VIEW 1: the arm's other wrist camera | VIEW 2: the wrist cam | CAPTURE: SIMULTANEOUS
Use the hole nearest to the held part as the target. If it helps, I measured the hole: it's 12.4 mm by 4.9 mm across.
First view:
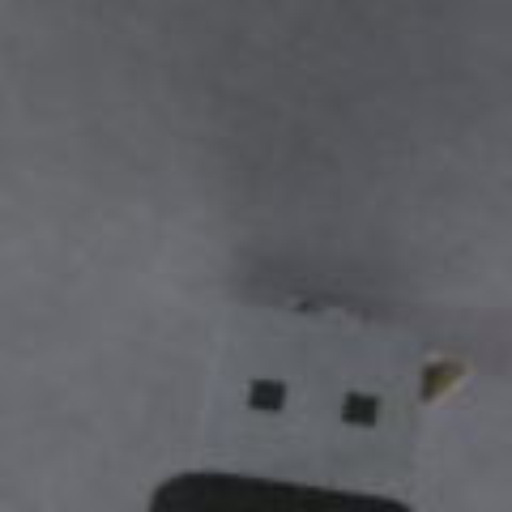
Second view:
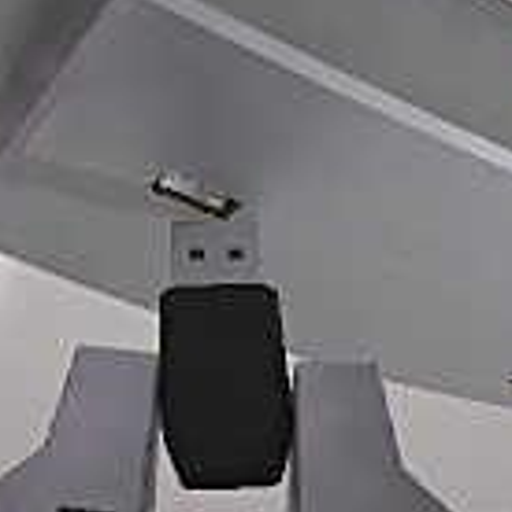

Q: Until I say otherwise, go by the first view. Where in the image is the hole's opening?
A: [367, 353]
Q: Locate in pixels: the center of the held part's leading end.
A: [327, 336]
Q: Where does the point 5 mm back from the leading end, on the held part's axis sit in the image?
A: [313, 414]
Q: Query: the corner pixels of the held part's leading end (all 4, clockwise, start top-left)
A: [228, 297], [430, 327], [424, 373], [225, 344]
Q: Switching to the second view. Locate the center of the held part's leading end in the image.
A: [213, 229]
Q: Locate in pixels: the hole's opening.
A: [195, 196]
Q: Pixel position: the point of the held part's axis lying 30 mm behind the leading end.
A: [227, 426]
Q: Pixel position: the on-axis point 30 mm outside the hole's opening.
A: [177, 393]
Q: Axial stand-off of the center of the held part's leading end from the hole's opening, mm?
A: 2.1 mm
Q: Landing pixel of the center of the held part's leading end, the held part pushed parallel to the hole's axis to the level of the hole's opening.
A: [214, 217]
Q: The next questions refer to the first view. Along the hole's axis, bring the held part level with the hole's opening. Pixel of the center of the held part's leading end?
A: [328, 304]
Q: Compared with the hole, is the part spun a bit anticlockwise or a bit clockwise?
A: anticlockwise
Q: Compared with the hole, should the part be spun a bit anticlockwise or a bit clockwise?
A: clockwise
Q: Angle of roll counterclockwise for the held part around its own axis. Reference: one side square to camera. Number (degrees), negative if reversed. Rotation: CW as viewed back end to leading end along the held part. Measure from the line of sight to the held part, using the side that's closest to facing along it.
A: 3
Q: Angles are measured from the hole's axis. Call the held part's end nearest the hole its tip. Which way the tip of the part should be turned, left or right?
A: It should be turned to the left.
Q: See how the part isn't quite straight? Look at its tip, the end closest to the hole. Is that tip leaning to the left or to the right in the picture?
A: Right
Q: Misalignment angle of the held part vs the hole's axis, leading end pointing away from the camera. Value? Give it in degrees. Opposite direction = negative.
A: 1
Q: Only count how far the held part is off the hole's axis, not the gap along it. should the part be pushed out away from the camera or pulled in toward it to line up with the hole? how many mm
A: pushed out away from the camera, 4.8 mm
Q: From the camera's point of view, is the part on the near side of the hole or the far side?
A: The near side.
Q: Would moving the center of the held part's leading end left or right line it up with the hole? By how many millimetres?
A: Right, 2.5 mm
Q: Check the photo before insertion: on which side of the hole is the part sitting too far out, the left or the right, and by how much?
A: The left, 2.5 mm
